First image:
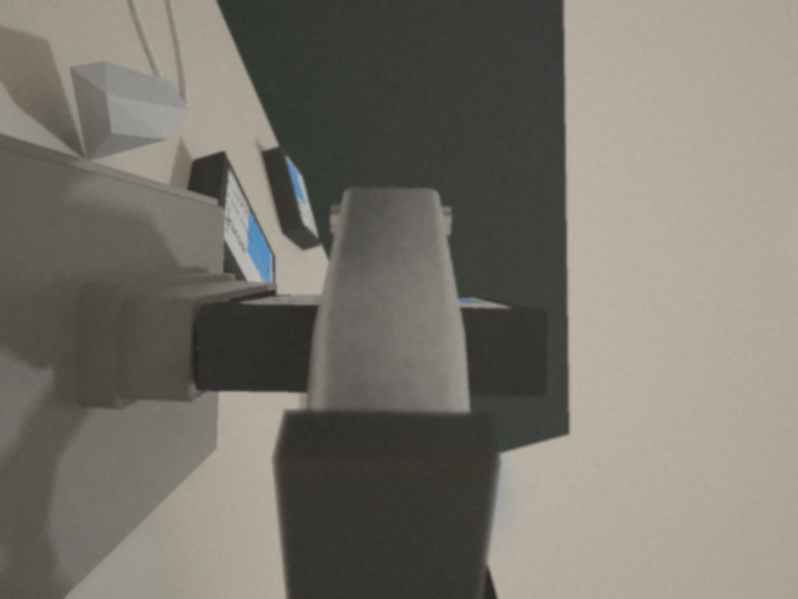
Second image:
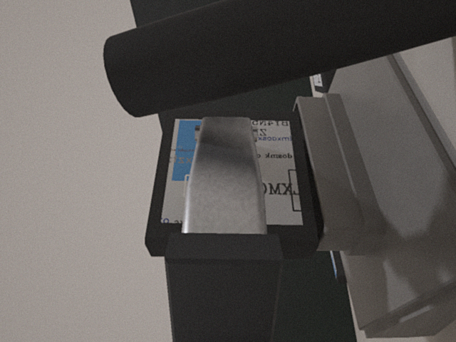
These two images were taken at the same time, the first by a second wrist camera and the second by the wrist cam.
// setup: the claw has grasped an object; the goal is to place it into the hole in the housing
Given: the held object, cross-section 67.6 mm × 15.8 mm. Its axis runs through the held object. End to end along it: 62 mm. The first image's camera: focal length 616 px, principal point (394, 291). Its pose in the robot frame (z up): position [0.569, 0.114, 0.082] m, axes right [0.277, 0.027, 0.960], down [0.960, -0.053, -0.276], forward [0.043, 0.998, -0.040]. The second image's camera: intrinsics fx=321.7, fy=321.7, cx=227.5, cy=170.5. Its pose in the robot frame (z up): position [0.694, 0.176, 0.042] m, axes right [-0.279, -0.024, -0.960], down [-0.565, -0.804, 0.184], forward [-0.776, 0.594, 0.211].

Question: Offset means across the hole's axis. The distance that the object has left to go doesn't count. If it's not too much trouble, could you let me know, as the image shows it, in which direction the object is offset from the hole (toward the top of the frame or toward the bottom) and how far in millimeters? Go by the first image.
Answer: Toward the bottom of the frame, 0.7 mm

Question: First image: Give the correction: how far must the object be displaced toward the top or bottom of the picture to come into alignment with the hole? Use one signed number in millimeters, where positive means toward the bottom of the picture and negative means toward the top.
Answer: -0.7 mm

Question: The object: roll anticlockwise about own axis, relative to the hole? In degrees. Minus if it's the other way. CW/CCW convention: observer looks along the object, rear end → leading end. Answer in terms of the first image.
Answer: -2

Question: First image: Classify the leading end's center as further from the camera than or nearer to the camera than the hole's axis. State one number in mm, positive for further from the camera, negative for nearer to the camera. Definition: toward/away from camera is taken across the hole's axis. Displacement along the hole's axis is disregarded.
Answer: -6.3

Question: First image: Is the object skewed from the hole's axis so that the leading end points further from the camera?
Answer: No

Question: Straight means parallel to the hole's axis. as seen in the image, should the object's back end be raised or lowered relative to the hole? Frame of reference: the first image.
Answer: it should be lowered.

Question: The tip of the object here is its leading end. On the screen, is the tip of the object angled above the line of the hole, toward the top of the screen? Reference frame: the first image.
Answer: No

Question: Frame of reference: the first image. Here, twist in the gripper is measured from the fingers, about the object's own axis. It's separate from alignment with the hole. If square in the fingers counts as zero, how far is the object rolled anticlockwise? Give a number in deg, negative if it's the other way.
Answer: -27
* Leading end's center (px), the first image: (243, 332)
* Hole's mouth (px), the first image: (244, 329)
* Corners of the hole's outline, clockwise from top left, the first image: (197, 306), (276, 288), (274, 343), (194, 393)
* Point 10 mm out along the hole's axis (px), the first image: (285, 331)
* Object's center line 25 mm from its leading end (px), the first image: (351, 334)
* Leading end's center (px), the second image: (303, 178)
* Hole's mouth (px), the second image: (304, 166)
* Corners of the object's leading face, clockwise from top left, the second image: (297, 109), (319, 245), (309, 260), (291, 131)
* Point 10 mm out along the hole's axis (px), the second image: (281, 166)
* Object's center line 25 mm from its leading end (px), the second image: (245, 177)
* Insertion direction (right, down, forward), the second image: [1.00, 0.01, 0.05]
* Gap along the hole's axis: 1.5 mm
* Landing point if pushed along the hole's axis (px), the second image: (306, 178)
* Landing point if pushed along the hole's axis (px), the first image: (237, 331)
